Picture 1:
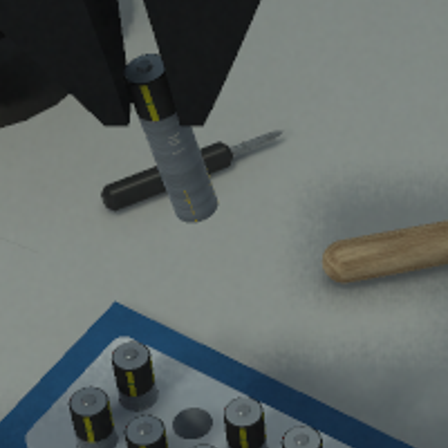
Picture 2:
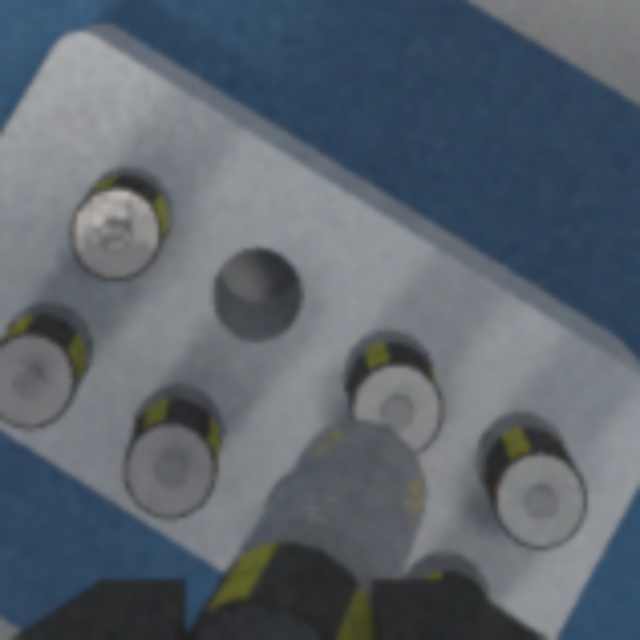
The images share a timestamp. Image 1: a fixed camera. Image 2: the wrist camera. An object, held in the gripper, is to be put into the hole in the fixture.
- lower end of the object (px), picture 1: x=197, y=208
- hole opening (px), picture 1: x=192, y=423
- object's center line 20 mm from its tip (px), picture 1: x=174, y=147
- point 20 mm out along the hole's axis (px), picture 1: x=185, y=376
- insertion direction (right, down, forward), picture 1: [0.01, 0.64, 0.77]
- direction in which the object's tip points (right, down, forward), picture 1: [0.17, 0.64, 0.75]
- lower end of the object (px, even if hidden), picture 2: x=360, y=489
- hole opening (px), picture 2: x=257, y=294
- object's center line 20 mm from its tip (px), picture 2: x=322, y=567
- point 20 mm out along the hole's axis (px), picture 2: x=255, y=326
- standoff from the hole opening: 83.8 mm
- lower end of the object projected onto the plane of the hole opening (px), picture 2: x=331, y=298
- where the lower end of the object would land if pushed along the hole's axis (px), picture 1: x=225, y=425

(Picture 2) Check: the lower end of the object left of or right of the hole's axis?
right

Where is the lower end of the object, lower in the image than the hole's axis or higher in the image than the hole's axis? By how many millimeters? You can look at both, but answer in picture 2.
0.5 mm lower

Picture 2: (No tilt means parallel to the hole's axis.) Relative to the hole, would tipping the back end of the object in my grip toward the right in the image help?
Yes
